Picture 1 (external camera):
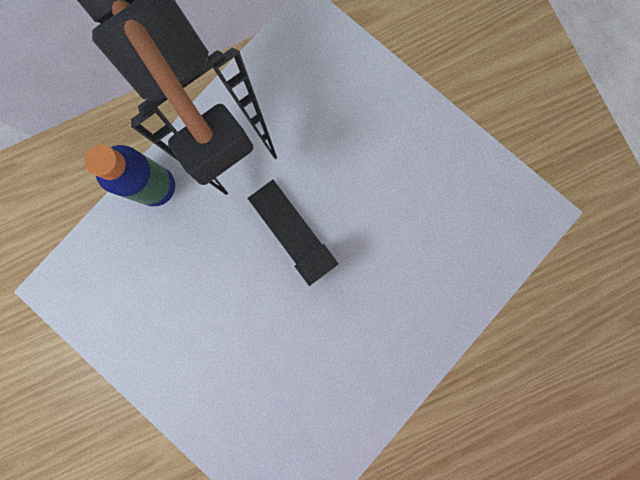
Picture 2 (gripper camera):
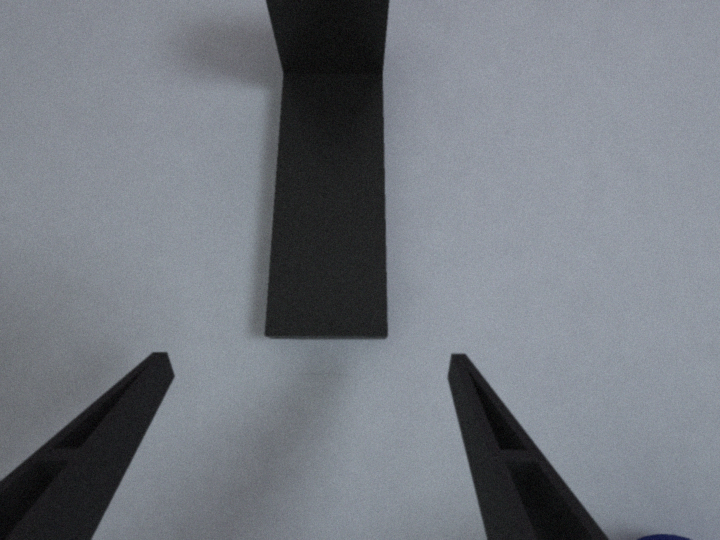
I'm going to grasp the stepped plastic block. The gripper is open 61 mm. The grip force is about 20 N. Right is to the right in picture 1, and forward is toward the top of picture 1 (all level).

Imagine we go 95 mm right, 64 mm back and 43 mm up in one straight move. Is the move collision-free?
Yes
